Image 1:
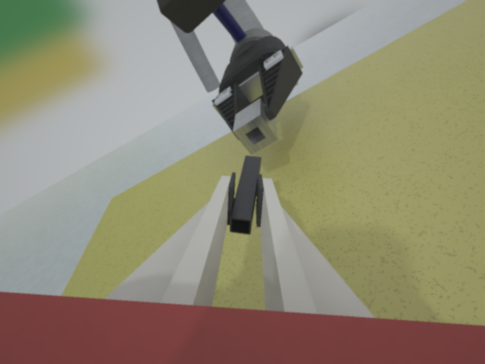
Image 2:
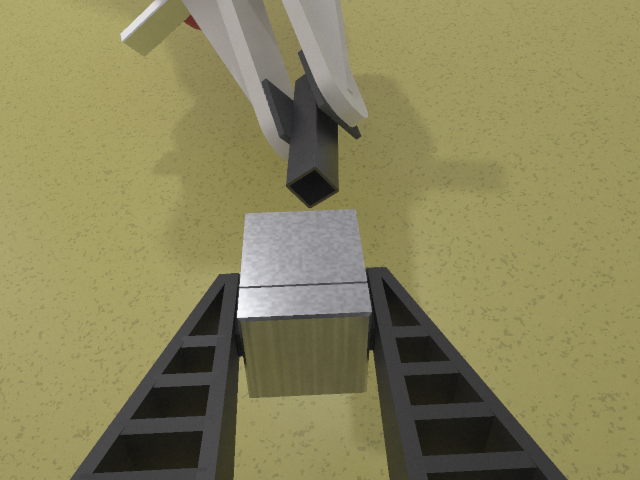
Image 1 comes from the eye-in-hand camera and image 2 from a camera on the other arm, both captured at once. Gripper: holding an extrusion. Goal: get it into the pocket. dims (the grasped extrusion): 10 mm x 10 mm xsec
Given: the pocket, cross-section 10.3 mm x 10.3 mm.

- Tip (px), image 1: (252, 163)
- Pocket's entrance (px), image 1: (255, 136)
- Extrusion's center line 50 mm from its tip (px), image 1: (241, 222)
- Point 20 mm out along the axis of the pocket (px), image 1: (255, 151)
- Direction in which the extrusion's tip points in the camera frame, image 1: [0.14, -0.61, 0.78]
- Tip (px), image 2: (312, 188)
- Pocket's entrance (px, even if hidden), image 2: (302, 252)
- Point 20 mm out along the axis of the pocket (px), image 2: (300, 197)
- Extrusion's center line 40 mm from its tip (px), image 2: (315, 104)
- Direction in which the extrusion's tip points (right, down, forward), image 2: [-0.01, 0.70, -0.72]
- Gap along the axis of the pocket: 27.1 mm
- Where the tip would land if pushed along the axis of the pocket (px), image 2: (317, 259)
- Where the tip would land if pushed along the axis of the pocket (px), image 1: (253, 140)
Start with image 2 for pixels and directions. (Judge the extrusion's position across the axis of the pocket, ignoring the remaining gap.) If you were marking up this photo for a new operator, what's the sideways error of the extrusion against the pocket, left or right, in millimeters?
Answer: Right, 3.2 mm
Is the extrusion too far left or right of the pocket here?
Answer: right
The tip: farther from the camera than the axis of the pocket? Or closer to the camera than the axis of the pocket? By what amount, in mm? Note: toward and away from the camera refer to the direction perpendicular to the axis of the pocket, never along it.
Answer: Farther, 2.4 mm
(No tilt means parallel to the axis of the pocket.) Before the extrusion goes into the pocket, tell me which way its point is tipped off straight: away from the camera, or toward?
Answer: Away
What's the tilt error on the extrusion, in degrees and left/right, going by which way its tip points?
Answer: 4° left
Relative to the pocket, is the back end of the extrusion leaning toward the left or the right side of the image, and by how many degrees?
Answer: Toward the right side, 4 degrees
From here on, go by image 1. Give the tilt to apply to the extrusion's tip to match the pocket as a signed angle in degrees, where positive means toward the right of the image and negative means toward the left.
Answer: -5°
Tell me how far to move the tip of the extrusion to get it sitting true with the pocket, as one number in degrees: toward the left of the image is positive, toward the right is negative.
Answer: 5°
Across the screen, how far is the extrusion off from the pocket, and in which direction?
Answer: 1.3 mm to the left
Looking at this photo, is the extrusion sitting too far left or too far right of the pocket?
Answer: It's sitting too far left.
